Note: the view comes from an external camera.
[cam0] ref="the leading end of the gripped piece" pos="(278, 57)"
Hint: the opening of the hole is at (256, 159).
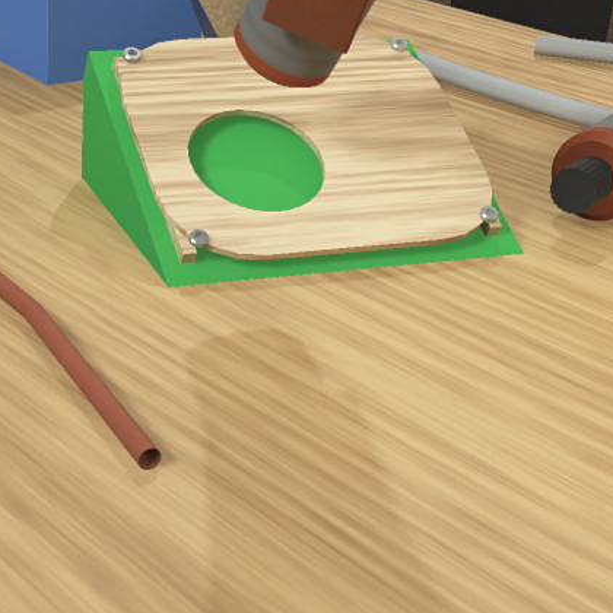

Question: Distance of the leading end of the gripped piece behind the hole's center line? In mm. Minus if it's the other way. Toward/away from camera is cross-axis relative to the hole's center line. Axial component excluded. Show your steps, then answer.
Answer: Leading end at (278, 57), hole at (256, 159)
Gap along the axis ≈ 26.8 mm
Pushed straight in, it lands at (248, 148)
Its miss has a component of 7.8 px away from the viewer
Scale that way ≈ 3.05 px/mm
Offset = 7.8 / 3.05 = 2.6 mm
Answer: 2.6
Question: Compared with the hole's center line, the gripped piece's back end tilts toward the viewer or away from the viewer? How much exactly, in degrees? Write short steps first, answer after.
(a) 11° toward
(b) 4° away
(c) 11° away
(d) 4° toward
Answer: Leading end at (278, 57)
10 mm back along its center line: (299, 20)
If it were straight, that would be at (291, 19)
The difference has a component of 2.2 px away from the viewer
At about 3.04 px/mm, that's 2.2 / 3.04 = 0.7 mm
Its back end leans asin(0.7 / 10) = 4° that way, so its leading end points toward the viewer
Answer: b
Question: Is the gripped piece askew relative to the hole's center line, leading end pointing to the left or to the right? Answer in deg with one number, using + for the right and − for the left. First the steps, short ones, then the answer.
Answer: Leading end at (278, 57)
10 mm back along its center line: (299, 20)
If it were straight, that would be at (291, 19)
The difference has a component of 8.1 px to the right
At about 4.92 px/mm, that's 8.1 / 4.92 = 1.6 mm
Its back end leans asin(1.6 / 10) = 9° that way, so its leading end points to the left
Answer: -9
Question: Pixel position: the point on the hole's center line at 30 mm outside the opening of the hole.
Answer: (292, 56)
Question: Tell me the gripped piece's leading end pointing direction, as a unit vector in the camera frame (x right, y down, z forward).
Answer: [-0.35, 0.59, 0.73]
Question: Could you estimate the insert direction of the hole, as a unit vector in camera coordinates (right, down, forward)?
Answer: [-0.18, 0.60, 0.78]
